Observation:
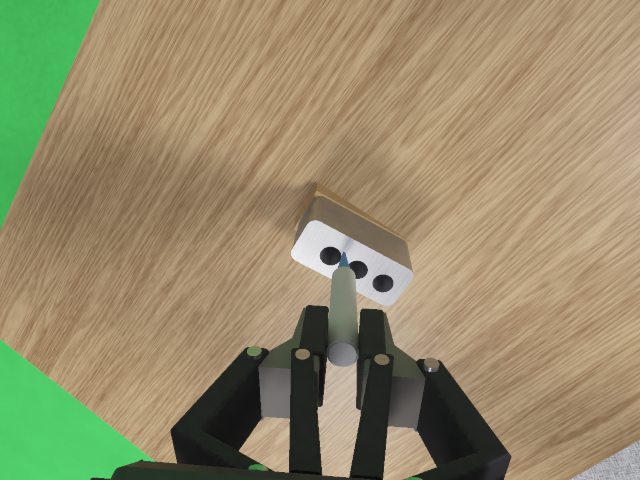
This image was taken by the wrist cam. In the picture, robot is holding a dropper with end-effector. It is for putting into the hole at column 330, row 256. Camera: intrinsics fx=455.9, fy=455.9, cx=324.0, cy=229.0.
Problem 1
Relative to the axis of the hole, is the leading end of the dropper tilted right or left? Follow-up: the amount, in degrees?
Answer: Left, 1 degree
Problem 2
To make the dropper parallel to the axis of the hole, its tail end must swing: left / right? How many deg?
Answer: Left, 1 degree
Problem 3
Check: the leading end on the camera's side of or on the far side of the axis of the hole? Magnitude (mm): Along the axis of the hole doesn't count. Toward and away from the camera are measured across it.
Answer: Camera's side, 2.7 mm
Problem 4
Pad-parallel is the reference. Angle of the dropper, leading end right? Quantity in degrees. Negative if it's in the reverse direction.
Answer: -1
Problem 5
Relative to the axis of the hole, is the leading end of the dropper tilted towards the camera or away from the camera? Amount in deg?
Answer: Away, 8 degrees
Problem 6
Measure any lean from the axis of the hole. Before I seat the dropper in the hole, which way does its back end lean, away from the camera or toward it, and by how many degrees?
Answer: Toward the camera, by 8 degrees.
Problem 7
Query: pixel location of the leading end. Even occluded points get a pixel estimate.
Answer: x=344, y=253
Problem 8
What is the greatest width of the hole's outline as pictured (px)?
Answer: 22 px
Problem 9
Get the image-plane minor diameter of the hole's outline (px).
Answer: 19 px
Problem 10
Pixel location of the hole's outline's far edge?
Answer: x=329, y=265
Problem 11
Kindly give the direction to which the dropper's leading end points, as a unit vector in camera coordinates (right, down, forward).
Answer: [0.05, -0.31, 0.95]
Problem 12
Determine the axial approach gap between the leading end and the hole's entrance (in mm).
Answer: 0.3 mm
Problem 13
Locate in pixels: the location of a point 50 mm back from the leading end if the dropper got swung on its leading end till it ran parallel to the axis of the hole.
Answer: x=340, y=308
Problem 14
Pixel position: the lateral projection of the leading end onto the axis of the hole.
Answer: x=330, y=256
